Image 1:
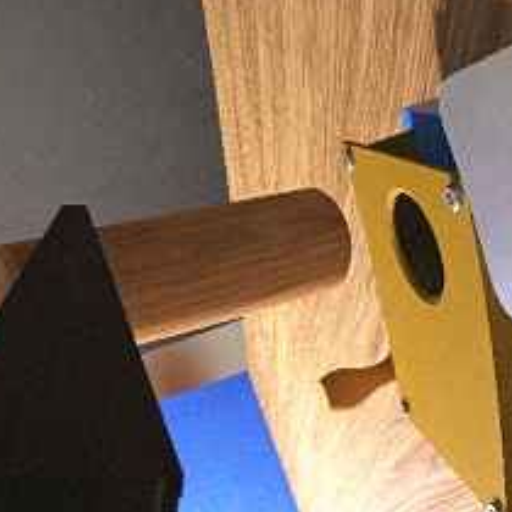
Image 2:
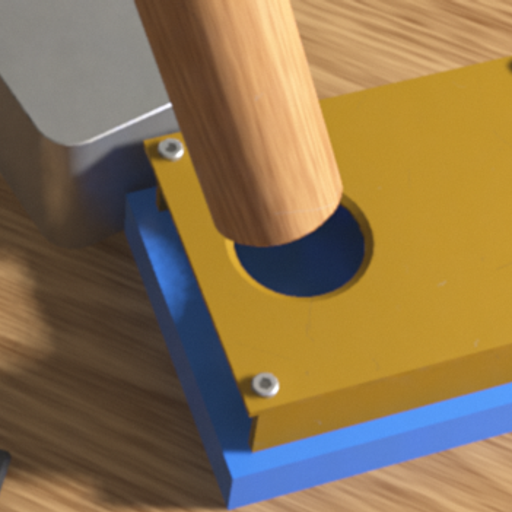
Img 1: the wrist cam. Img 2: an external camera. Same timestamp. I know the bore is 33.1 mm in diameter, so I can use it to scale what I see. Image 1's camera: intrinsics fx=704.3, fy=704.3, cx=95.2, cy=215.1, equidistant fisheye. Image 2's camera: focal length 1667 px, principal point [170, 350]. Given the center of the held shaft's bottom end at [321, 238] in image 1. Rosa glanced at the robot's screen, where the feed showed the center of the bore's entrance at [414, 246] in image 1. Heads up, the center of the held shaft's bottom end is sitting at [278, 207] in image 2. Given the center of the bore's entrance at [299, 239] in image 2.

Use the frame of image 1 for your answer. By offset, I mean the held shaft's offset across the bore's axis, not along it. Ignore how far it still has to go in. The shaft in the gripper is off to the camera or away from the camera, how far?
Away from the camera, 2.2 mm.
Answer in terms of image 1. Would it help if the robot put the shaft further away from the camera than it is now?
No
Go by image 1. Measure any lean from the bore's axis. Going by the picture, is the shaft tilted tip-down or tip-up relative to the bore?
tip-down
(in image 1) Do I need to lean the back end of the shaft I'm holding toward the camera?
No.
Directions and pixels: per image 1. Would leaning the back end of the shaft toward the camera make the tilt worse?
Yes
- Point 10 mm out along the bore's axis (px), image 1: [385, 258]
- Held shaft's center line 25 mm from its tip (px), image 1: [252, 255]
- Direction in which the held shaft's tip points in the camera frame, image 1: [0.92, -0.16, 0.36]
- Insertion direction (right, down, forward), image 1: [0.94, -0.33, -0.05]
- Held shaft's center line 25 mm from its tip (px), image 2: [250, 121]
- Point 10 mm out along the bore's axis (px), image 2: [303, 215]
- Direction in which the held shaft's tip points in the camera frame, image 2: [0.29, 0.71, 0.64]
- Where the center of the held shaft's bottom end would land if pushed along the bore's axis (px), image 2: [268, 269]
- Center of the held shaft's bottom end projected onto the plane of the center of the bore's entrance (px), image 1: [397, 209]
